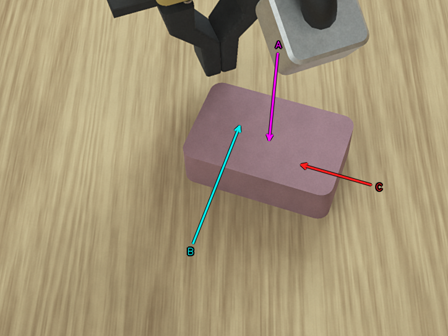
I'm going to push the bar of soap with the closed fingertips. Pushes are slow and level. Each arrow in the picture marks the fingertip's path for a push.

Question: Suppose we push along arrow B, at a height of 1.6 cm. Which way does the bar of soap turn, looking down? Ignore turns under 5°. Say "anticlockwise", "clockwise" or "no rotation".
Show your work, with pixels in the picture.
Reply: The push goes from (193, 243) to (239, 126).
In the picture, it goes mostly up.
The center of mass is at (268, 148).
The push's line passes left of the center of mass.
Pushing up, left of the center of mass, turns it clockwise.
Answer: clockwise
